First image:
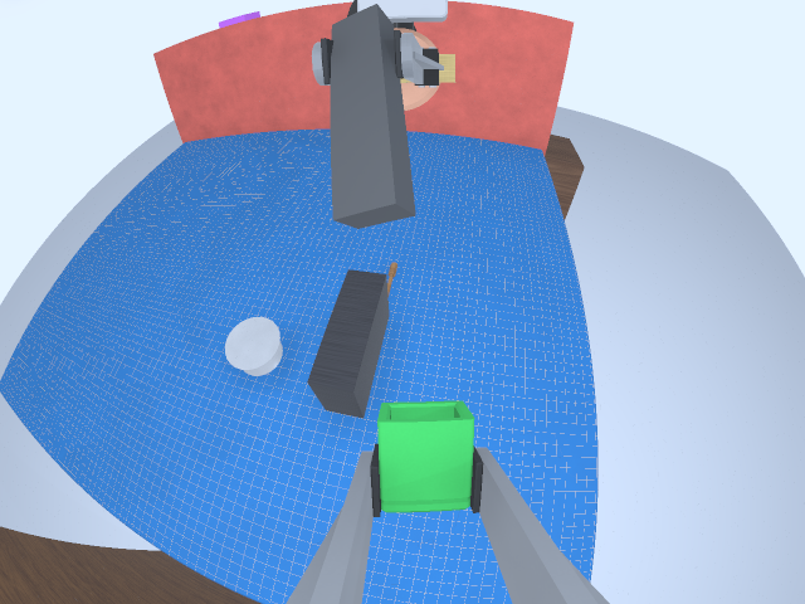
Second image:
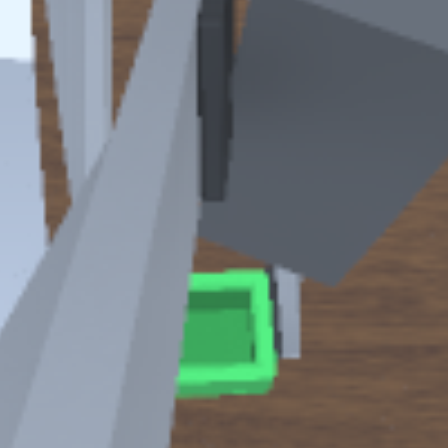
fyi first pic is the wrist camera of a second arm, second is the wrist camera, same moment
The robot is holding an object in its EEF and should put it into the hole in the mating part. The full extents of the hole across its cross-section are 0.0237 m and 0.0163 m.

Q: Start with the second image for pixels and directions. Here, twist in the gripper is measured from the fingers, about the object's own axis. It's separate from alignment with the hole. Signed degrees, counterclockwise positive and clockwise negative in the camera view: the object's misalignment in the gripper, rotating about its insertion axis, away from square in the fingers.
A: -20°
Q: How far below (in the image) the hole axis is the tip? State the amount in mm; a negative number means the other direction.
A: -9
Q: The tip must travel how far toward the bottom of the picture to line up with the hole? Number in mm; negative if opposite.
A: 9
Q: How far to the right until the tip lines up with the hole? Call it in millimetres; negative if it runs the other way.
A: -15
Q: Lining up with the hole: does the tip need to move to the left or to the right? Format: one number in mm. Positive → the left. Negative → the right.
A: 15
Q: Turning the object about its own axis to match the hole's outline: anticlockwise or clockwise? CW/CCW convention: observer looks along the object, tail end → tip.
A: anticlockwise
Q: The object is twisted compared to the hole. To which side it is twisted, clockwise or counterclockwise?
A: Clockwise
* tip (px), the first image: (374, 217)
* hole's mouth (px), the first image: (424, 410)
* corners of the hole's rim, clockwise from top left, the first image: (391, 405), (454, 403), (462, 416), (389, 418)
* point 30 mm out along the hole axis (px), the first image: (423, 325)
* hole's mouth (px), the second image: (193, 327)
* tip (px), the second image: (281, 219)
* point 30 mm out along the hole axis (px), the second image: (188, 304)
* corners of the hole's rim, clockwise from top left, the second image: (132, 291), (250, 288), (256, 362), (135, 366)
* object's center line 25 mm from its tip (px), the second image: (302, 178)
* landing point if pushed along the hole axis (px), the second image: (268, 290)
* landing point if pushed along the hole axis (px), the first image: (378, 417)
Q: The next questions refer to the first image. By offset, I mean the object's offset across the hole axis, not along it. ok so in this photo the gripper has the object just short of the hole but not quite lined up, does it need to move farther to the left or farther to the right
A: farther to the right
